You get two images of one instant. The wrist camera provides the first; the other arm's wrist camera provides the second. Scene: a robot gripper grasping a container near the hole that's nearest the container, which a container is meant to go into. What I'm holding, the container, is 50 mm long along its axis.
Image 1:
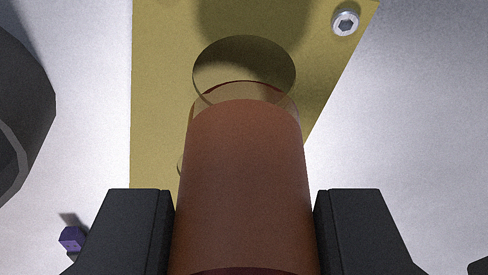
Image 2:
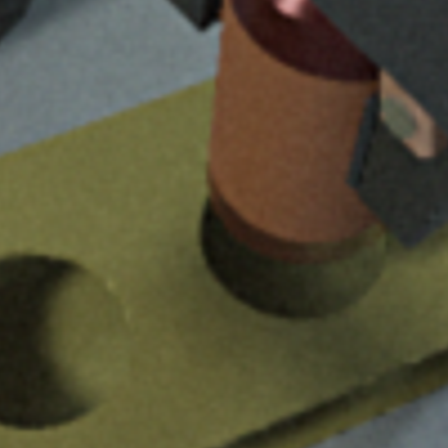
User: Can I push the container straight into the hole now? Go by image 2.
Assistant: Yes. It's lined up and straight, so guide it straight in.
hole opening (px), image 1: [244, 79]
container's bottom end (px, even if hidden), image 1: [244, 116]
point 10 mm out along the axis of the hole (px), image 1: [244, 107]
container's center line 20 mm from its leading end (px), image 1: [244, 191]
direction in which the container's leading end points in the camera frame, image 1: [0.00, -0.74, 0.67]
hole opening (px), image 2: [294, 233]
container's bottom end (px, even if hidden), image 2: [302, 186]
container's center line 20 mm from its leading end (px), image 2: [321, 96]
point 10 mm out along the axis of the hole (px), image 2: [303, 194]
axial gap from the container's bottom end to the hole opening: 12 mm
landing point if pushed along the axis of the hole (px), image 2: [292, 235]
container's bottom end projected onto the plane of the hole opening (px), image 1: [244, 80]
